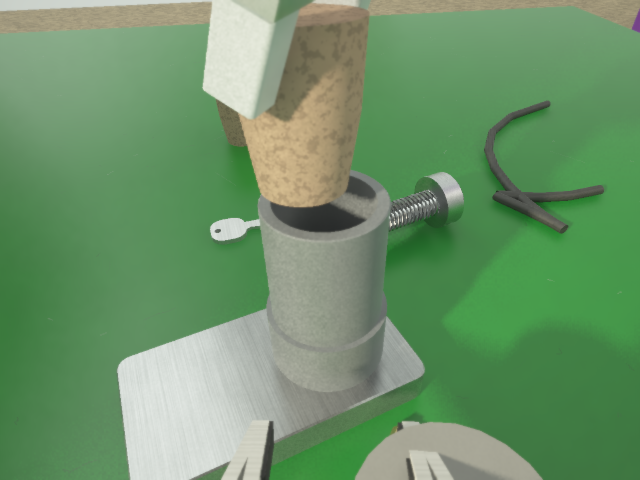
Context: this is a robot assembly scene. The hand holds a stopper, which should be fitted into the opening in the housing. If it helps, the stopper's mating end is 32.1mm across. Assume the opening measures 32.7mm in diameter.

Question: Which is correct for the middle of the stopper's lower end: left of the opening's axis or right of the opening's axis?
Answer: left
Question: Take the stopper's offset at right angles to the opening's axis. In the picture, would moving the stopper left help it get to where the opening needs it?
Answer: No
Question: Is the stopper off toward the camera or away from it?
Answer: toward
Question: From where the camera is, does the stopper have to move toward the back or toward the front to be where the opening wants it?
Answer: back
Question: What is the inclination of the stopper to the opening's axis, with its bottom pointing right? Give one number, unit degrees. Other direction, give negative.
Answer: -1
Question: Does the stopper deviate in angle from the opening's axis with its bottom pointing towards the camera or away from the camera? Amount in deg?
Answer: towards, 4°
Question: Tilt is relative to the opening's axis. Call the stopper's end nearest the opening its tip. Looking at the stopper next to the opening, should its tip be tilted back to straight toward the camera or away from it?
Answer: Its tip should be tilted back away from the camera.
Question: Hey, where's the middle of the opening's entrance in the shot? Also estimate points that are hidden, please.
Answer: (324, 199)
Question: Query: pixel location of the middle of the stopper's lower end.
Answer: (303, 184)
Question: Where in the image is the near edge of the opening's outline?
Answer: (326, 232)
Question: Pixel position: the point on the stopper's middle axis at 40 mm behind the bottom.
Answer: (297, 35)
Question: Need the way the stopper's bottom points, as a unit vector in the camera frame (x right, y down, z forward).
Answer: [0.02, 0.82, 0.58]
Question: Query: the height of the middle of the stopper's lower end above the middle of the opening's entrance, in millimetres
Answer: 6.9 mm
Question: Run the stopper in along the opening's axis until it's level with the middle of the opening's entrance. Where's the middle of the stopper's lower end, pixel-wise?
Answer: (304, 204)
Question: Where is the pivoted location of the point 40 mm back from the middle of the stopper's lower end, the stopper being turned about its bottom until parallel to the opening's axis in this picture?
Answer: (294, 37)
